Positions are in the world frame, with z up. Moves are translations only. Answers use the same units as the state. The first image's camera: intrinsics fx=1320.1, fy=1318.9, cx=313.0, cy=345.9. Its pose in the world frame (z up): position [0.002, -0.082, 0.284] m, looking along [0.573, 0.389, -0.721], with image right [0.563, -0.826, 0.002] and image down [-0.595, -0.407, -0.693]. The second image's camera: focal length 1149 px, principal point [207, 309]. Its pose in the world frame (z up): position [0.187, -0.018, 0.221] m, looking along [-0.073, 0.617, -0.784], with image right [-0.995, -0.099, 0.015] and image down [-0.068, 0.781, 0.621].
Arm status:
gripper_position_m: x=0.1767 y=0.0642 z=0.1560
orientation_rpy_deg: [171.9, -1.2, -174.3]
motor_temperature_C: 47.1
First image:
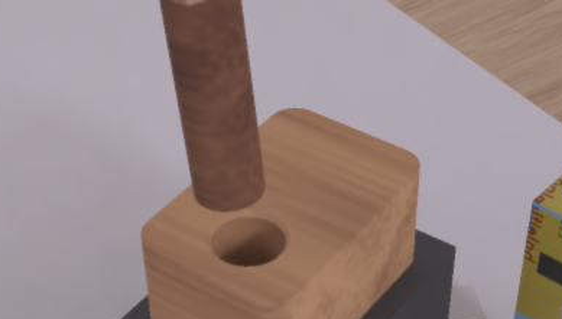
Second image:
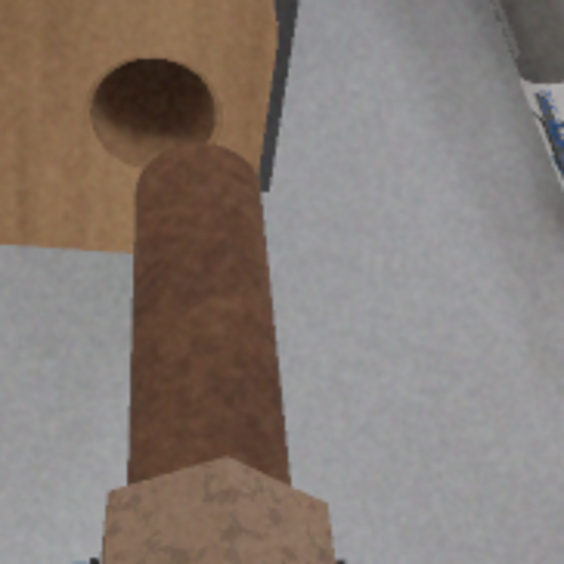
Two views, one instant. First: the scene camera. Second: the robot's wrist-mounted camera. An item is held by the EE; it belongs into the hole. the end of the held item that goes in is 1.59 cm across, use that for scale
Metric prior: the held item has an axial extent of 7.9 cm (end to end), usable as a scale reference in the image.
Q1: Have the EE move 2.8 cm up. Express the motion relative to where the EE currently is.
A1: x=0.0000 y=0.0000 z=0.0280
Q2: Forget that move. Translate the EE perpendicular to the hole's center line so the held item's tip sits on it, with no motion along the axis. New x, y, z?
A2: x=0.1828 y=0.0644 z=0.1560
